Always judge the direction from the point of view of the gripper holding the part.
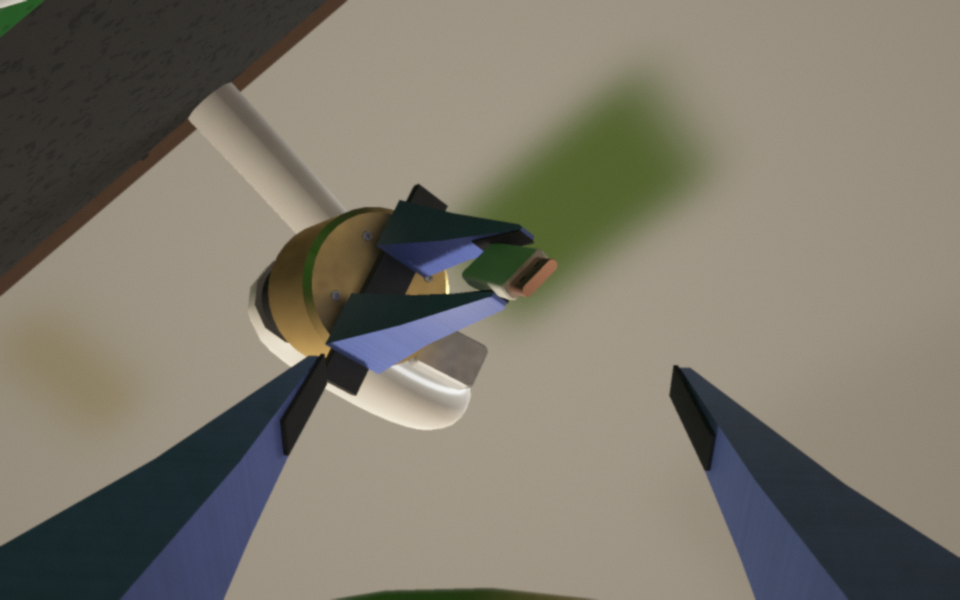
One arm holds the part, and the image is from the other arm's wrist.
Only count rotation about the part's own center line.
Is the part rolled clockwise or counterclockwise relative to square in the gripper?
counterclockwise

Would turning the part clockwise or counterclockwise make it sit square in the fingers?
clockwise
